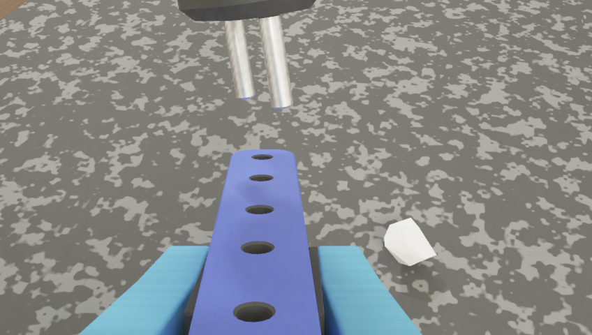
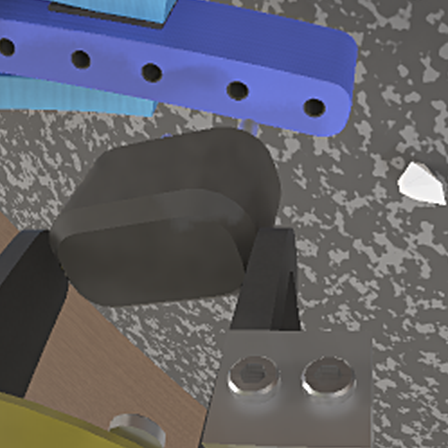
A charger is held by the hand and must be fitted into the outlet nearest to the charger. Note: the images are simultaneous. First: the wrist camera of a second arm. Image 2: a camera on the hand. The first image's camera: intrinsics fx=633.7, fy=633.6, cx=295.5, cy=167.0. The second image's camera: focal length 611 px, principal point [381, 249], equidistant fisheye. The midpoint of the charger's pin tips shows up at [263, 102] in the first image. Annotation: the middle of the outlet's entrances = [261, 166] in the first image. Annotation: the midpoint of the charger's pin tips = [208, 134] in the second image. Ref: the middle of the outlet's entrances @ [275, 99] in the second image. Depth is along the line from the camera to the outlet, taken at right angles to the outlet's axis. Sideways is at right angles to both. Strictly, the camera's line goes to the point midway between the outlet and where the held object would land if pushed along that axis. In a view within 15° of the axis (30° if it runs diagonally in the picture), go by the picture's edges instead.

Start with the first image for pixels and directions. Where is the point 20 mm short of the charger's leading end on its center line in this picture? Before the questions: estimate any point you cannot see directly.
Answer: [248, 7]
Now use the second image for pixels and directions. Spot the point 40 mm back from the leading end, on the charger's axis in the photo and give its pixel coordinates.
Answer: [154, 248]
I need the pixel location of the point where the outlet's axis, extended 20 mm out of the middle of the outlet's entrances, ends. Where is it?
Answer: [261, 149]
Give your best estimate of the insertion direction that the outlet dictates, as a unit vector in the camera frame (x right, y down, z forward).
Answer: [0.02, -0.73, 0.68]
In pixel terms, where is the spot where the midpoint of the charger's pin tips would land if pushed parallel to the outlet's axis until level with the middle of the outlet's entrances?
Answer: [225, 90]
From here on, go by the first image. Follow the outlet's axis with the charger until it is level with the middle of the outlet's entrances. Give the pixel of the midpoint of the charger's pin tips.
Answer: [264, 181]
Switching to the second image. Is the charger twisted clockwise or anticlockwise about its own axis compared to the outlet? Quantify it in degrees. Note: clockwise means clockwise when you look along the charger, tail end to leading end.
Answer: Anticlockwise, 25 degrees
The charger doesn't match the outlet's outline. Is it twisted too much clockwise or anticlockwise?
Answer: anticlockwise
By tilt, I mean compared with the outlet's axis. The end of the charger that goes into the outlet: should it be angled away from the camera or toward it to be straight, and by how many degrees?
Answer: Toward the camera, 8°
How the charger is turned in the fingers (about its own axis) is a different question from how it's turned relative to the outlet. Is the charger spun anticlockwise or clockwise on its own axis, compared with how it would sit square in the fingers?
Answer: Anticlockwise
